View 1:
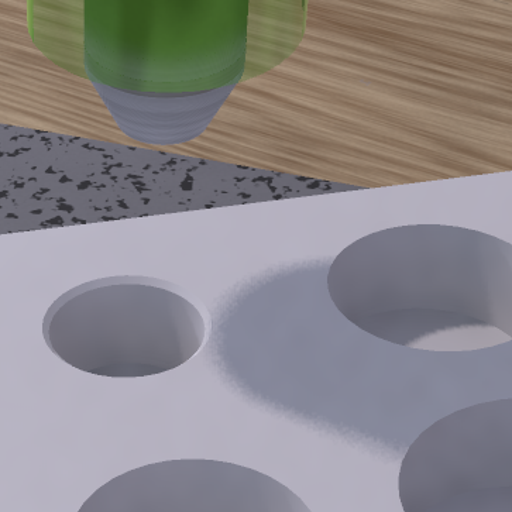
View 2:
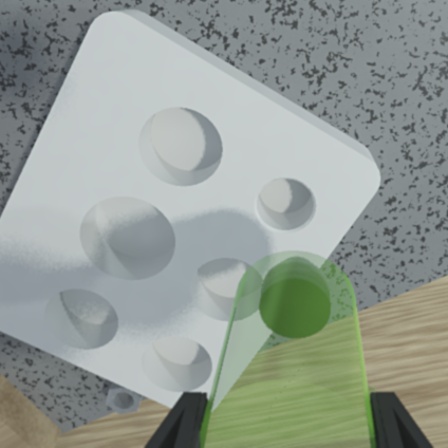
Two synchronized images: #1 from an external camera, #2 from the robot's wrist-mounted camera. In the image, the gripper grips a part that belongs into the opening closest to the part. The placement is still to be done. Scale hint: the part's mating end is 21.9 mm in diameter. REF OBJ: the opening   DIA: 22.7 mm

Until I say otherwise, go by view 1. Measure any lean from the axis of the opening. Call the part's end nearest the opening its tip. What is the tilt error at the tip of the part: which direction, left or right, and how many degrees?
Left, 2°

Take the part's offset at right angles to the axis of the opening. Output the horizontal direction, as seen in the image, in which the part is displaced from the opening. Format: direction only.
right

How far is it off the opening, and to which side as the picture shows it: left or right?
6 mm to the right

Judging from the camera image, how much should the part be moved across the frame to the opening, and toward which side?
6 mm toward the left

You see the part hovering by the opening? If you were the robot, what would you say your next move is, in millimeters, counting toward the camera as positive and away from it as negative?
+11 mm

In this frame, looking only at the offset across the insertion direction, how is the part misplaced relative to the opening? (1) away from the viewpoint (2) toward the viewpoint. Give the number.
1

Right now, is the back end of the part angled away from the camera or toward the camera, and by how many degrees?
Toward the camera, 2 degrees

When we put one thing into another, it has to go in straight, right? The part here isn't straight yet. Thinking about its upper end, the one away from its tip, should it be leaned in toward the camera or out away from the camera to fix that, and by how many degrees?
Out away from the camera, 2 degrees.

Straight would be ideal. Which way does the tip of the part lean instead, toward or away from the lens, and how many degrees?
Away from the lens, 2°
